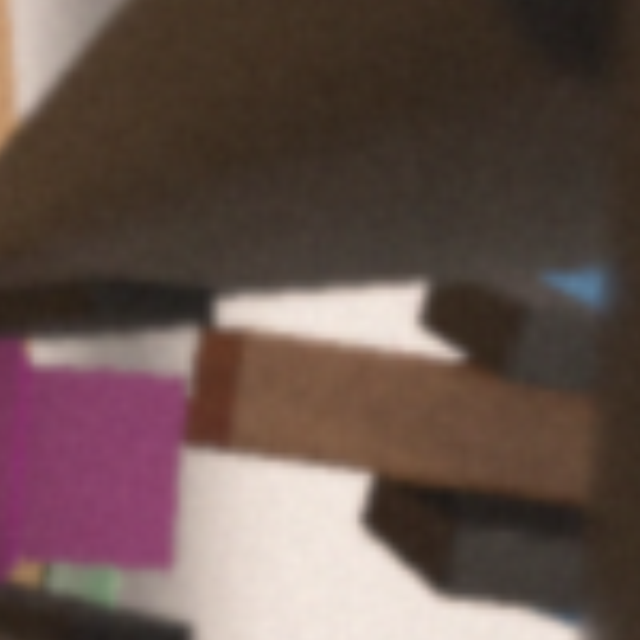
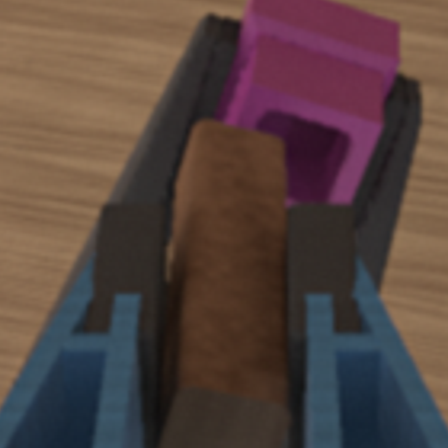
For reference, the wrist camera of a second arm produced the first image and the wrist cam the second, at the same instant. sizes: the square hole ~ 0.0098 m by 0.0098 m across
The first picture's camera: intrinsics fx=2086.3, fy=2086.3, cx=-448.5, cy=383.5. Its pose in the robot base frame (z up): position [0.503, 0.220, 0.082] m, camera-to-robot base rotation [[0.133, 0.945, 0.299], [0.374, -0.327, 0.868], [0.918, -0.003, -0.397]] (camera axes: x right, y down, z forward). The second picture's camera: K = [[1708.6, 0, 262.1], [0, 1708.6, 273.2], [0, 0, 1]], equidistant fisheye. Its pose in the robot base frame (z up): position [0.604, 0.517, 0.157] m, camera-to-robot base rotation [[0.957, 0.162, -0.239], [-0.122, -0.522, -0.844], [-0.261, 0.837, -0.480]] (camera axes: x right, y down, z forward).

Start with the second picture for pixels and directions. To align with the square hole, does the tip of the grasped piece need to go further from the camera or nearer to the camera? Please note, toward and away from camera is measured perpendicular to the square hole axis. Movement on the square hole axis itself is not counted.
further
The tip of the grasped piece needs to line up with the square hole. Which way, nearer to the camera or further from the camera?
further
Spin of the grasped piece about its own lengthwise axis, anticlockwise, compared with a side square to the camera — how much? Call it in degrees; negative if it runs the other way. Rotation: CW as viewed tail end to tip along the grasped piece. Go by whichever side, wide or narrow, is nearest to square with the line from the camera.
-14
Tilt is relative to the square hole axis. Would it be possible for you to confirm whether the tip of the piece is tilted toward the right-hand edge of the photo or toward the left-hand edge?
It is tilted toward the left-hand edge.
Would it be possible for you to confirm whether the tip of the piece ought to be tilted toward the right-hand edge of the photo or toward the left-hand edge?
It ought to be tilted toward the right-hand edge.
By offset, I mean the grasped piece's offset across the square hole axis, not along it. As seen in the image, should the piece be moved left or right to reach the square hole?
Right
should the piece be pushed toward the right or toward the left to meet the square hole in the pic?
toward the right
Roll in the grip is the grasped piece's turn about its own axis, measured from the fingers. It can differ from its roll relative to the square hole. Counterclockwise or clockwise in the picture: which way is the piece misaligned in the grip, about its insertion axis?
clockwise
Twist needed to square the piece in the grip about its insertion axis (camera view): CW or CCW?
CCW
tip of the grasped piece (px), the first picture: [212, 388]
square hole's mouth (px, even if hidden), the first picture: [144, 470]
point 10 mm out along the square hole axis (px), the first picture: [272, 480]
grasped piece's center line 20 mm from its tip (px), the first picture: [463, 425]
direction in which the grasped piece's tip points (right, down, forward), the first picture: [-0.99, -0.14, -0.08]
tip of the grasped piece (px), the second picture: [230, 167]
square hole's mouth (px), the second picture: [295, 160]
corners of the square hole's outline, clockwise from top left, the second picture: [265, 107], [355, 136], [324, 212], [236, 184]
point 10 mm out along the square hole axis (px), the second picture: [290, 211]
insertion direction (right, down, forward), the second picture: [0.06, -0.56, 0.83]
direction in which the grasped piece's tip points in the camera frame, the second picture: [0.00, -0.58, 0.82]
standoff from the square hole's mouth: 4.7 mm
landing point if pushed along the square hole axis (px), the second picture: [233, 144]
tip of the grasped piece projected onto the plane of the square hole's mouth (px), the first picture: [152, 383]
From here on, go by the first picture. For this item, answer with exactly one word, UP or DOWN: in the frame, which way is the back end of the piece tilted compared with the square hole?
DOWN
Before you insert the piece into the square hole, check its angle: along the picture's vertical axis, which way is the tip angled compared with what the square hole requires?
Up
